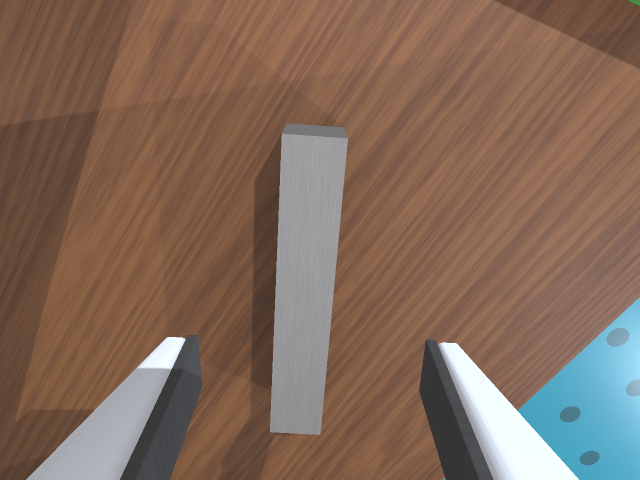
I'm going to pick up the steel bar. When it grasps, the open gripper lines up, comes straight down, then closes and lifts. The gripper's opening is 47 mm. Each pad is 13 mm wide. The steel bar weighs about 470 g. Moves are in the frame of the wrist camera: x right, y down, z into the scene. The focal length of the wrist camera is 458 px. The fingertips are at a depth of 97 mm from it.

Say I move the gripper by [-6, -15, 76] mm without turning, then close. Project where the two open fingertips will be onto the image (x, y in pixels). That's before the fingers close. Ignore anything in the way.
[237, 266] and [361, 269]

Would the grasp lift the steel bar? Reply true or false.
true

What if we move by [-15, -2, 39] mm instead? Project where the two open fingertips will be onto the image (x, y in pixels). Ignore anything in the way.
[185, 320] and [343, 323]

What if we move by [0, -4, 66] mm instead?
[248, 299] and [380, 302]
